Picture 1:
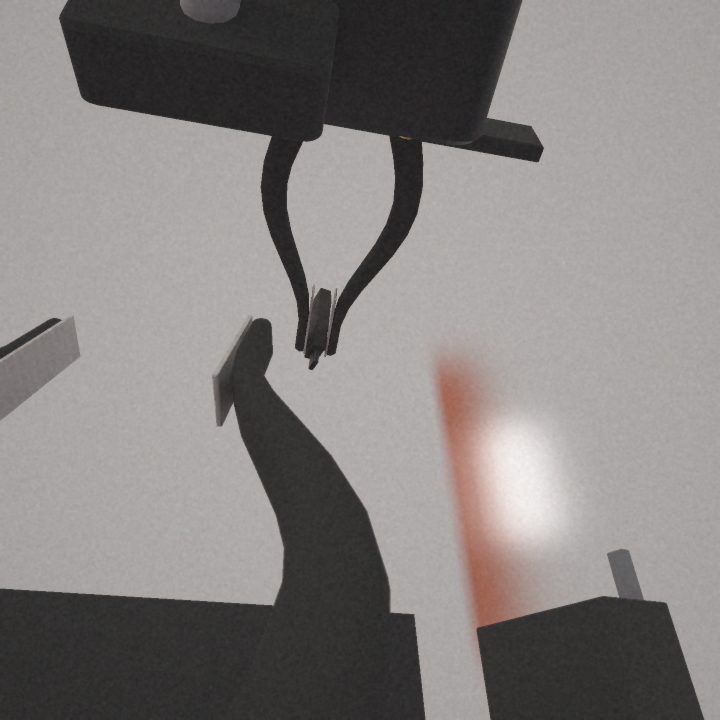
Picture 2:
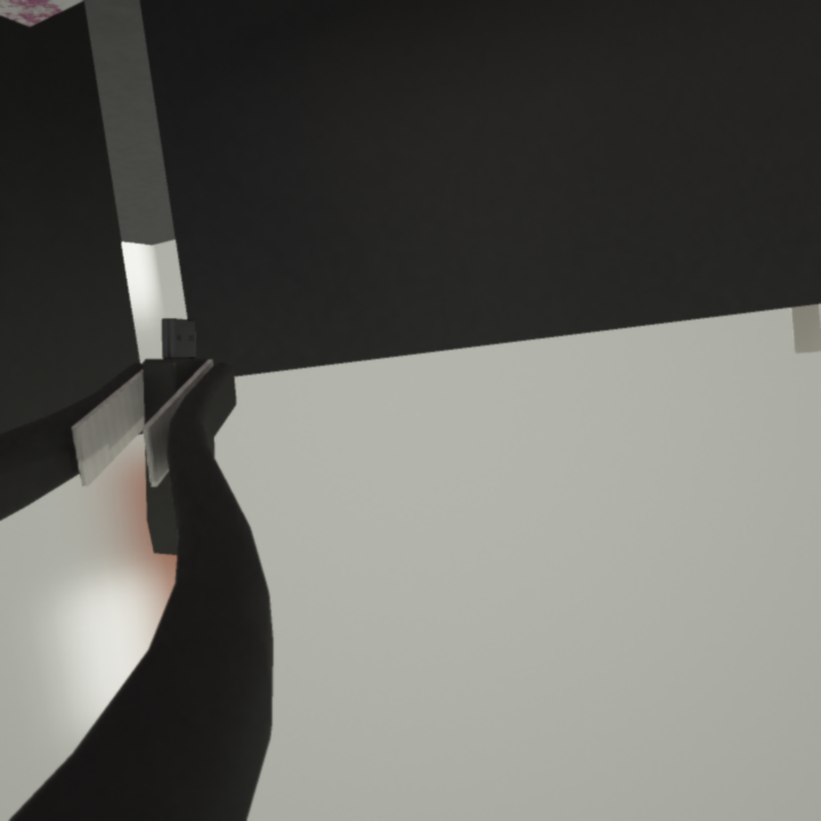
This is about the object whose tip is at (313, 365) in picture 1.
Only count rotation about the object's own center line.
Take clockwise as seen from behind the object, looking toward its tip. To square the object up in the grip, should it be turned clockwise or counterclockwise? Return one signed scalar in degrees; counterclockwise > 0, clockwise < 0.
-15
